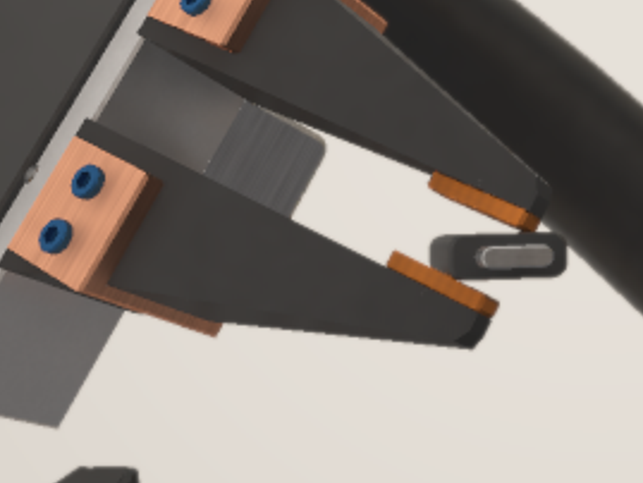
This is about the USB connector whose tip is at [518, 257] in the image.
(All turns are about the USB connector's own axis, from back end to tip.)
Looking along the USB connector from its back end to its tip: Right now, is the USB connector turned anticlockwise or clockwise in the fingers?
Clockwise
